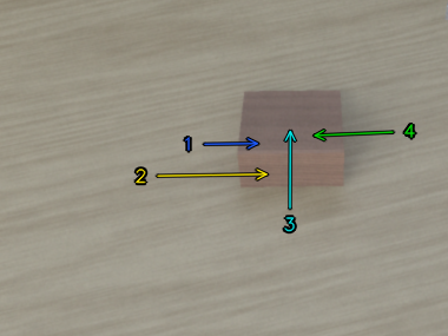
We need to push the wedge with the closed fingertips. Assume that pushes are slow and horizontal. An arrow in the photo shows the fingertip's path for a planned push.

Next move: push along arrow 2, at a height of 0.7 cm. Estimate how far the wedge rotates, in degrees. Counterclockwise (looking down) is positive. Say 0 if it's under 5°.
16
